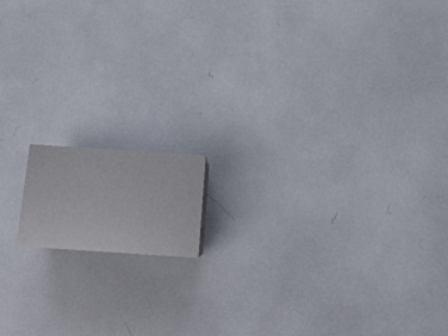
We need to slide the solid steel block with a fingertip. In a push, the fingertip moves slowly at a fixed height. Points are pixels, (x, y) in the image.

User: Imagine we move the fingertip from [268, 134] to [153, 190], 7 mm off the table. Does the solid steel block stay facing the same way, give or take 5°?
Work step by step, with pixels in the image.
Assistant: In the image, it goes mostly left.
The center of mass is at [121, 202]. Projected to the push's height, it's at [127, 203].
The push's line passes through the center of mass.
Pushing left, through the center of mass, slides it with almost no turn.
Answer: Yes.
